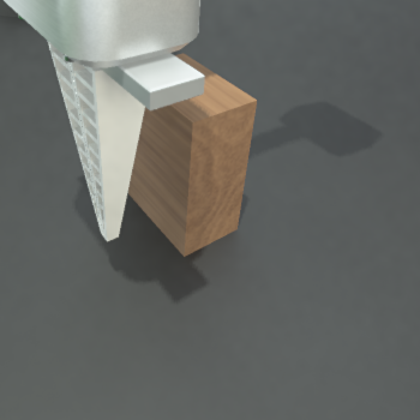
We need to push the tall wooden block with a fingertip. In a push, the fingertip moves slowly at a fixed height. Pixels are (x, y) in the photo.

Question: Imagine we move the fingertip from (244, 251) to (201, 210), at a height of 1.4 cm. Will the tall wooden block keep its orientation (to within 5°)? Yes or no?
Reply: Yes
